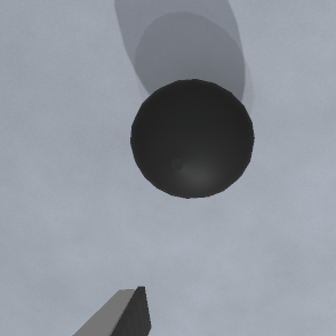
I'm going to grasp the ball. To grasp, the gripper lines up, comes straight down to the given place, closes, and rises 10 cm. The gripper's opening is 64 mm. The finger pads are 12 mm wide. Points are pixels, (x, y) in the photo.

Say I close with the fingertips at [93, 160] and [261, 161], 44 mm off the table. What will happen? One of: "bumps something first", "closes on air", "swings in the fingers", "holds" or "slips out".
slips out
